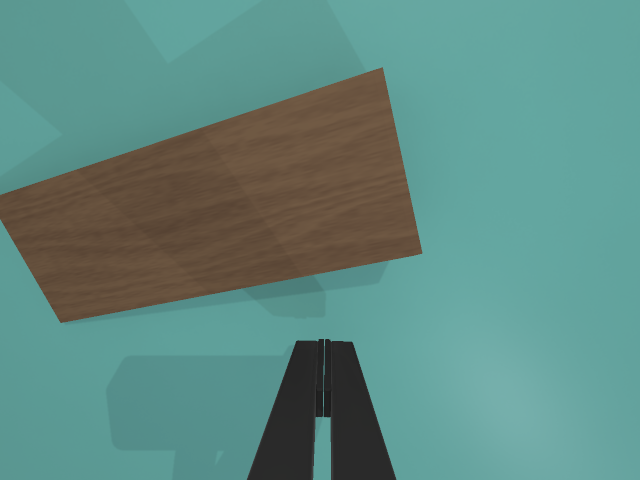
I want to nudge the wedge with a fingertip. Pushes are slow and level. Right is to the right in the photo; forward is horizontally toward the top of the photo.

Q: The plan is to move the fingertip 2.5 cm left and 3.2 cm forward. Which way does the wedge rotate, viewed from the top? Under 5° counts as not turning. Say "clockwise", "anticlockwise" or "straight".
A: clockwise
